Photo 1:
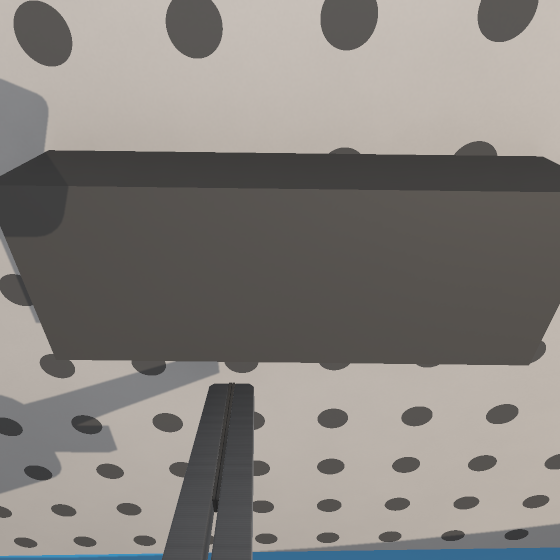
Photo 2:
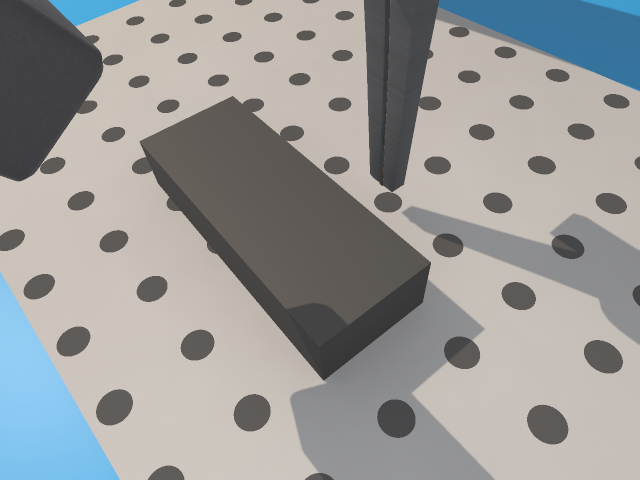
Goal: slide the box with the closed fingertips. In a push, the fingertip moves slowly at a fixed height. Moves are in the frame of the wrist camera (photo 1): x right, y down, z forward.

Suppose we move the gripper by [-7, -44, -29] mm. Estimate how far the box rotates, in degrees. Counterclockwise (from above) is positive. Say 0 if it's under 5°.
-24

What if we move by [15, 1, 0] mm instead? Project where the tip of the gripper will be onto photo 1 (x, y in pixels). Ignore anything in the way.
[277, 392]
